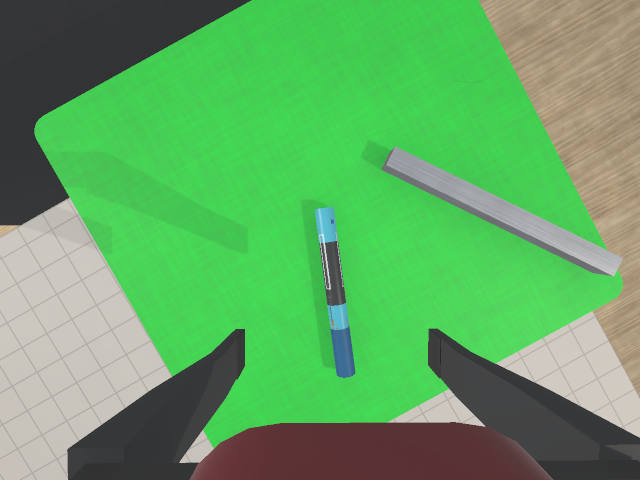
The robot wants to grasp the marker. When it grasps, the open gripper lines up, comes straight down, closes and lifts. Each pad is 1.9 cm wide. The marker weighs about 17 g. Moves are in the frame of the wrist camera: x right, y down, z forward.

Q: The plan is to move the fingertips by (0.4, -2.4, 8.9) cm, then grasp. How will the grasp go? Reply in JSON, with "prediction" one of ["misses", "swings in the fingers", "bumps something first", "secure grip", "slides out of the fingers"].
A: {"prediction": "misses"}

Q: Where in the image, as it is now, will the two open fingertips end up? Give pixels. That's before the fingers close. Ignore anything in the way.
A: (277, 278) and (393, 278)

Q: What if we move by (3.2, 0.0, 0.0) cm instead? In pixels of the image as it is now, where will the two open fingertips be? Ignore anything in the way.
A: (307, 347) and (490, 346)

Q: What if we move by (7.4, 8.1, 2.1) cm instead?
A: (382, 475) and (542, 474)

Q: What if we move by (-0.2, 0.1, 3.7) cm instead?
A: (256, 327) and (403, 326)

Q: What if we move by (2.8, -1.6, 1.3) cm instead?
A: (302, 309) and (471, 309)
